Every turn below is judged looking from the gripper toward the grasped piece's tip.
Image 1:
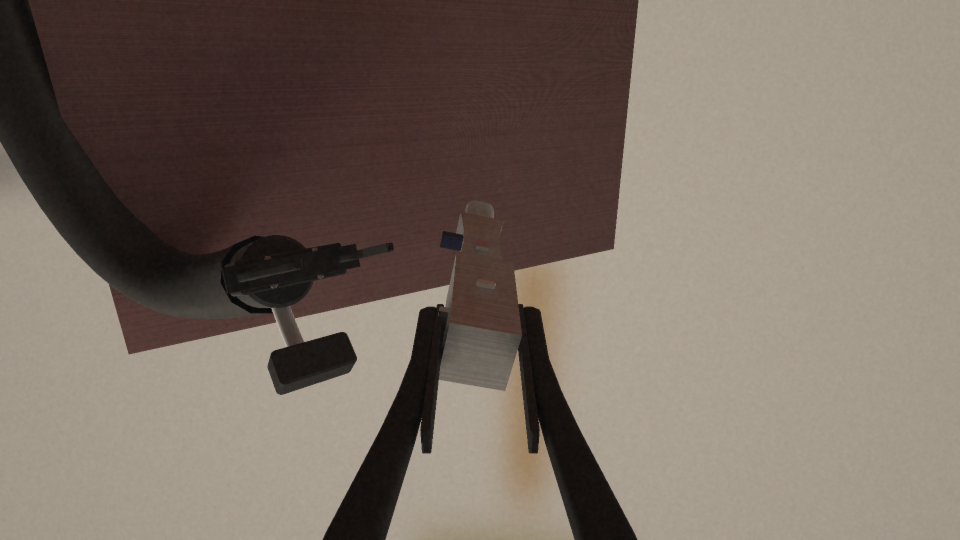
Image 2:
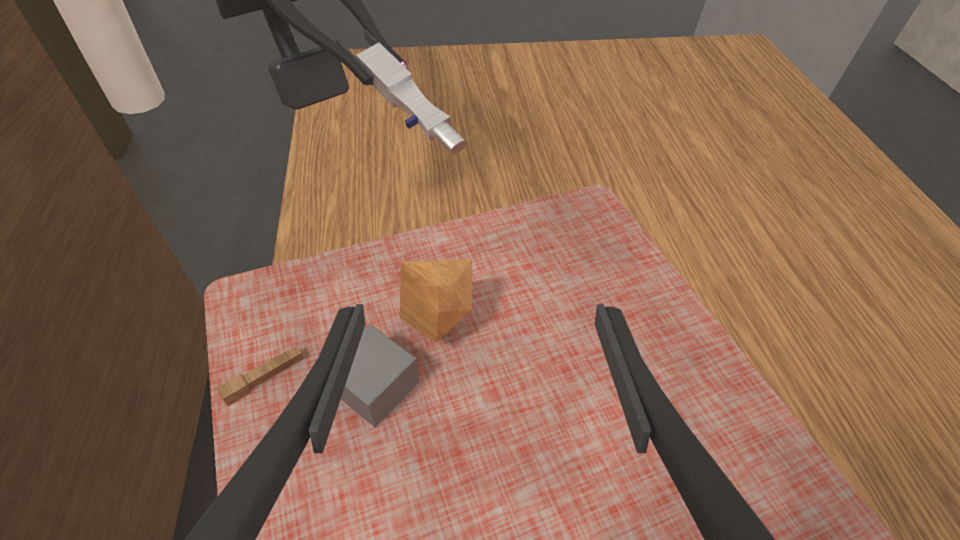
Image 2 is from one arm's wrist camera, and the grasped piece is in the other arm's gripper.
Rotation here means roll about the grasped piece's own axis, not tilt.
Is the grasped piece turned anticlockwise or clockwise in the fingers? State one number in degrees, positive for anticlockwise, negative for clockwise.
-12.1

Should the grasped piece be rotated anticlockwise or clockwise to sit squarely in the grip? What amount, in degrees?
Anticlockwise, 12.1 deg

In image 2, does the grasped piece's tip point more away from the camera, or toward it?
Toward
